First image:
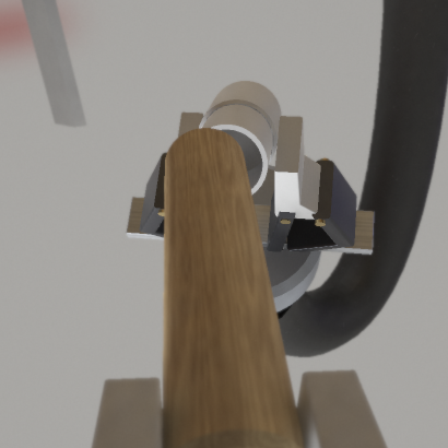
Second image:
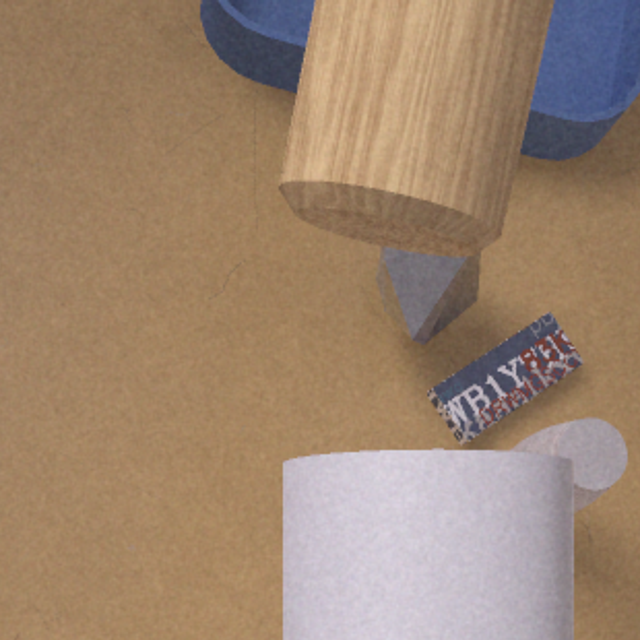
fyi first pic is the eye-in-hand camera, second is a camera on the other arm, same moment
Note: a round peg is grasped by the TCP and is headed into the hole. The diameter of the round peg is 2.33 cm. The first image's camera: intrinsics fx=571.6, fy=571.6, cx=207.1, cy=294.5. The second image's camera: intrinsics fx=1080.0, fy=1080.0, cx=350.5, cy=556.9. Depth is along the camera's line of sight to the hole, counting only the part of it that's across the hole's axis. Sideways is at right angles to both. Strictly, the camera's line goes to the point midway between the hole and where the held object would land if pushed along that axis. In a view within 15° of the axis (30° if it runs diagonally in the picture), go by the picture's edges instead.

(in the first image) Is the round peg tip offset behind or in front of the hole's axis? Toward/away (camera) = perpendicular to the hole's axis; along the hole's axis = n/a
in front
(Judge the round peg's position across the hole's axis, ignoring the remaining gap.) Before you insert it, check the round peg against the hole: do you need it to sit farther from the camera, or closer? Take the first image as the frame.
Farther
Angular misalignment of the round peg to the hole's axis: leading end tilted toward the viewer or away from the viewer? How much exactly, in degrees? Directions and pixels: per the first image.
toward, 3.4°
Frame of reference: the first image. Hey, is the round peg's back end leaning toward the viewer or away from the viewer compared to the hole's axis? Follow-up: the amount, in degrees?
away, 3.4°
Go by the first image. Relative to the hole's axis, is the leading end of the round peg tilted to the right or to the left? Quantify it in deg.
left, 14.6°
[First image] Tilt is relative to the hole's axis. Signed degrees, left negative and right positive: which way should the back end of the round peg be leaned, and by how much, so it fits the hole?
-14.6°
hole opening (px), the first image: (227,164)
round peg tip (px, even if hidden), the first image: (204,162)
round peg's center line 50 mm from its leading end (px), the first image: (215,268)
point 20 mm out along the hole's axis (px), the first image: (218,187)
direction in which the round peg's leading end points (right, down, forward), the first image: [-0.05, -0.66, 0.75]
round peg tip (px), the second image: (385,233)
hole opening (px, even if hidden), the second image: (426,464)
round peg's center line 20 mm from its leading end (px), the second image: (428,32)
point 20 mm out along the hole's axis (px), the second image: (426,252)
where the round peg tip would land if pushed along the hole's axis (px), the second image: (385,473)
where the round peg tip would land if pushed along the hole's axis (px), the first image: (217,136)
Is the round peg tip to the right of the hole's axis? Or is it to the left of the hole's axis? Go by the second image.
left
